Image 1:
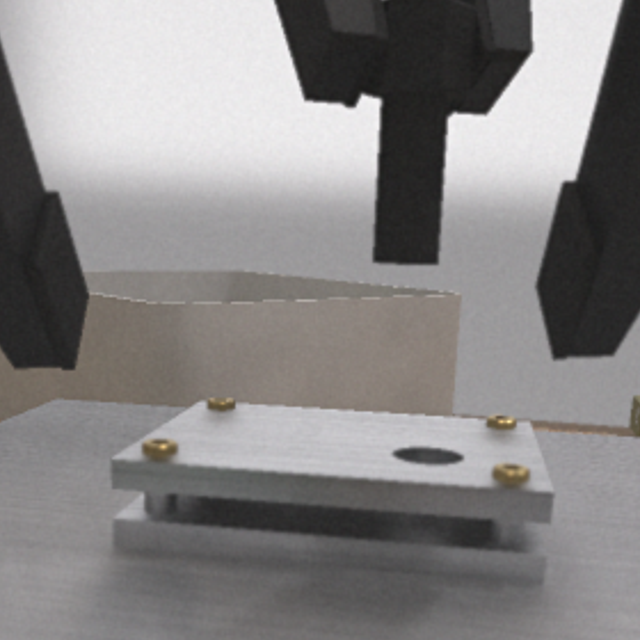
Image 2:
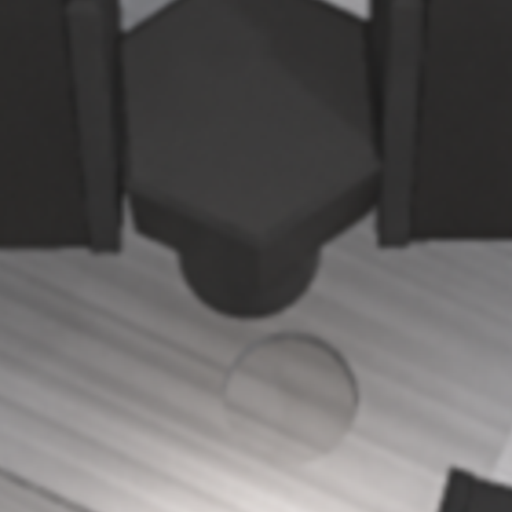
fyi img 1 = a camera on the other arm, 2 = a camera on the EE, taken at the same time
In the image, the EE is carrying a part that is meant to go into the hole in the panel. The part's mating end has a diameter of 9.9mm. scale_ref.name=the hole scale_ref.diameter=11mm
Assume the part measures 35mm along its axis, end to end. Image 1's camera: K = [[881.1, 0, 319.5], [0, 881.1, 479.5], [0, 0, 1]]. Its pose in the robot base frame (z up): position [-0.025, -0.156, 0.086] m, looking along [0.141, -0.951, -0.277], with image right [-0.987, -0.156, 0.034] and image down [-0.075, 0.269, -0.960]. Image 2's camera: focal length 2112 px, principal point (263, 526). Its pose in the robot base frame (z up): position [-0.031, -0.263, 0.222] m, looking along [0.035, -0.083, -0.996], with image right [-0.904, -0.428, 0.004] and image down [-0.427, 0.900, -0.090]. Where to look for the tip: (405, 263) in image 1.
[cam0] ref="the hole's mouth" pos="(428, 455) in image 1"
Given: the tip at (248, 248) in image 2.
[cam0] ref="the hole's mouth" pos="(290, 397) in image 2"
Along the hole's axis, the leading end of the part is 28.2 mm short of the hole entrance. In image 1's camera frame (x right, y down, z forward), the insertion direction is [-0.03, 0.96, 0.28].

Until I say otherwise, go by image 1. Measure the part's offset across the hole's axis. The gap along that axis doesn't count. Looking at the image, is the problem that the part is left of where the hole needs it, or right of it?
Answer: It's left of it.
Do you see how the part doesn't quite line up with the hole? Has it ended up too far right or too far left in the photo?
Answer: It's ended up too far left.
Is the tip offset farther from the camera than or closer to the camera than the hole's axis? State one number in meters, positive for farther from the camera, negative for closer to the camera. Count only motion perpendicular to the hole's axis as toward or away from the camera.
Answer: +0.0042
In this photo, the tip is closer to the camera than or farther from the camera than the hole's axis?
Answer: farther
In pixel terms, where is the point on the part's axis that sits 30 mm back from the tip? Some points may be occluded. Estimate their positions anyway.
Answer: (418, 43)
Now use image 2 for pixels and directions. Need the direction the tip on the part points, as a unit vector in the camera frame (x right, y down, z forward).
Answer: [0.00, 0.09, 1.00]
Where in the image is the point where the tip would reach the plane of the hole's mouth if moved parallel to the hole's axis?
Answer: (249, 325)
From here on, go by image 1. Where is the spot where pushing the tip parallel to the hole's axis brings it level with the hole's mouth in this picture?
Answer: (394, 447)
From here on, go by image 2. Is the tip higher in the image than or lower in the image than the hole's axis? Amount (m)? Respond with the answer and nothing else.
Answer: higher, 0.0059 m
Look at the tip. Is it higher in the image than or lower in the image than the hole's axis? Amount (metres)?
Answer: higher, 0.0059 m
